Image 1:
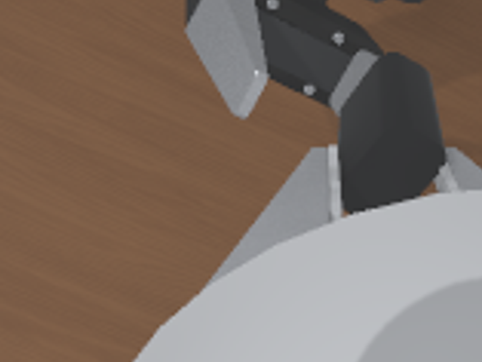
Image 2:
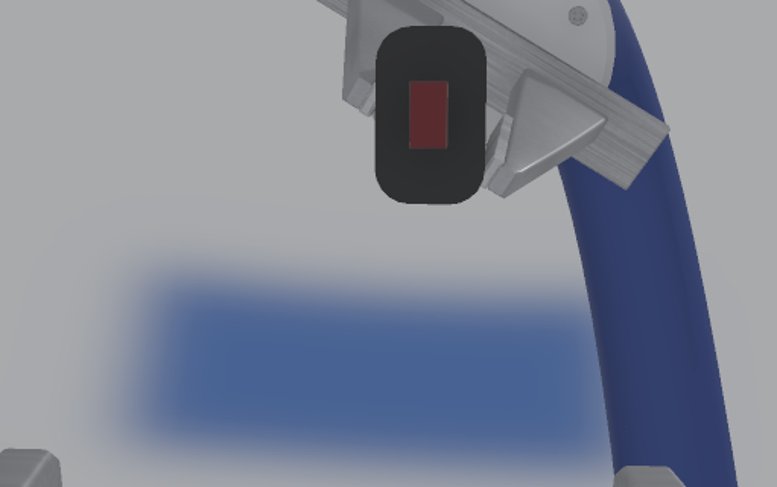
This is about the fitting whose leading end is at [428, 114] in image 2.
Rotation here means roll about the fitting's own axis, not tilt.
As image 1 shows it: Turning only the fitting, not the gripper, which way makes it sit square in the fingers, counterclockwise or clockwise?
Counterclockwise
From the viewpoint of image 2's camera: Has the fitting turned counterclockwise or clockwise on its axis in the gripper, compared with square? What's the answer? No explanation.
Counterclockwise
